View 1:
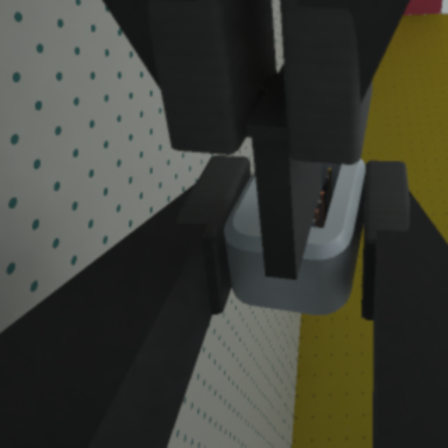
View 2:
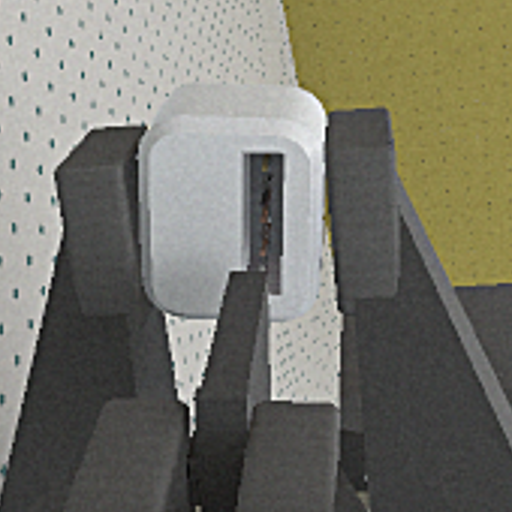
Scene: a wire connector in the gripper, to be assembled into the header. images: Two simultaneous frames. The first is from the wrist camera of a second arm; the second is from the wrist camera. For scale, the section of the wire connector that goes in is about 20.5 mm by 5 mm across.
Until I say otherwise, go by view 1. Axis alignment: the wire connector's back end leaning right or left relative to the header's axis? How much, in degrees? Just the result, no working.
0 degrees

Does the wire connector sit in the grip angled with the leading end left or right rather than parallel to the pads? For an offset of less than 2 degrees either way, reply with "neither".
neither

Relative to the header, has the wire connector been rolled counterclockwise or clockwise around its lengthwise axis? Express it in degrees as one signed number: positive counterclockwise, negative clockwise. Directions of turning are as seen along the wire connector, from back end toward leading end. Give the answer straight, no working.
2

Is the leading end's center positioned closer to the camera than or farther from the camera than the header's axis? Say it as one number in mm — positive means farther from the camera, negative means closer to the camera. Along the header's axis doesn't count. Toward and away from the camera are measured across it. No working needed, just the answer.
-14

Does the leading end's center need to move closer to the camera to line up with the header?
No
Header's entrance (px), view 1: (322, 187)
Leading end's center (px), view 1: (297, 227)
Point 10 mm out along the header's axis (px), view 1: (321, 148)
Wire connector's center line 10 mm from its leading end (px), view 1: (294, 182)
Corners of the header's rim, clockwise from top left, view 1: (320, 154), (344, 156), (323, 228), (295, 224)
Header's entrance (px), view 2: (262, 225)
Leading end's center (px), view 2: (251, 337)
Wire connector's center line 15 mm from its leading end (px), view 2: (238, 405)
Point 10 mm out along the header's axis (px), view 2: (255, 260)
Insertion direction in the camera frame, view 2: [0.02, -0.33, 0.94]
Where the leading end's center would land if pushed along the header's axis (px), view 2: (254, 320)
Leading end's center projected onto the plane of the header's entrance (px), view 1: (298, 244)

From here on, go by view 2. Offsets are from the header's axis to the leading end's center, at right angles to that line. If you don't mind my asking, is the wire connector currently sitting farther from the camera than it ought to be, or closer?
farther

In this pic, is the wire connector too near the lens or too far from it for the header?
Too far
